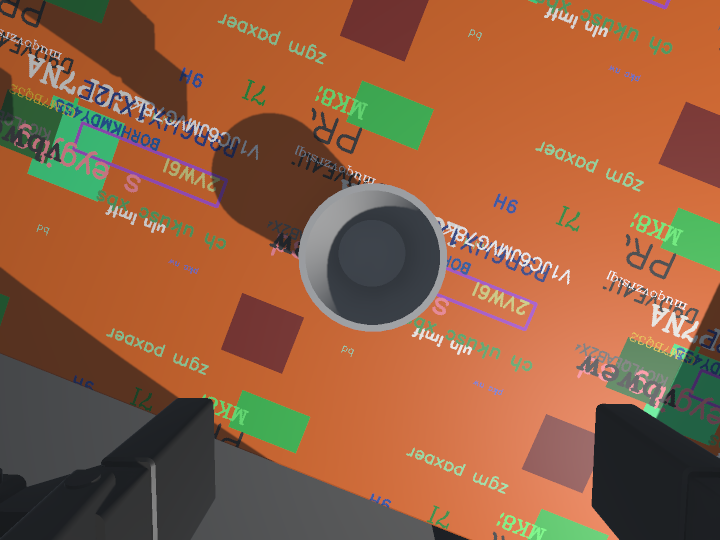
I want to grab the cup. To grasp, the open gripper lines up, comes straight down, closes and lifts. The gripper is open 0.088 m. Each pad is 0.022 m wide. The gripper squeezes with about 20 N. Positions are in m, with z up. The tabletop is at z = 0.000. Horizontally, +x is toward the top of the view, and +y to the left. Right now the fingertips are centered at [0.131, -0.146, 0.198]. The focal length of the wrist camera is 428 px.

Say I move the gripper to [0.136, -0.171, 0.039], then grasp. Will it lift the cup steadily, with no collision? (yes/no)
no

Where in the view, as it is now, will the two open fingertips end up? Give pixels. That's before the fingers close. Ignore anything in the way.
[350, 312] and [497, 313]
